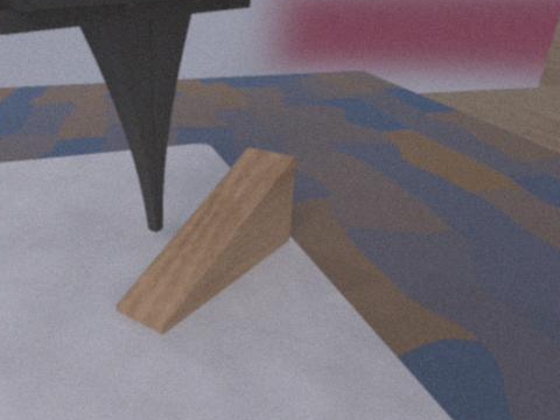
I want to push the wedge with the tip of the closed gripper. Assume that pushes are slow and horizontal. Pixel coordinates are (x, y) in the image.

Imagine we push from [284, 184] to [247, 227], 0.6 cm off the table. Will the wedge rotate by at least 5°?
No.
